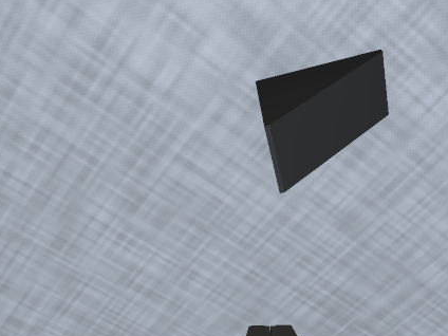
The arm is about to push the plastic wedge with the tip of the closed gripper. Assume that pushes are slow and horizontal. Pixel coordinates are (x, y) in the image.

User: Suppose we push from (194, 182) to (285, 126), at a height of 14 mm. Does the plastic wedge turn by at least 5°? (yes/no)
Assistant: no
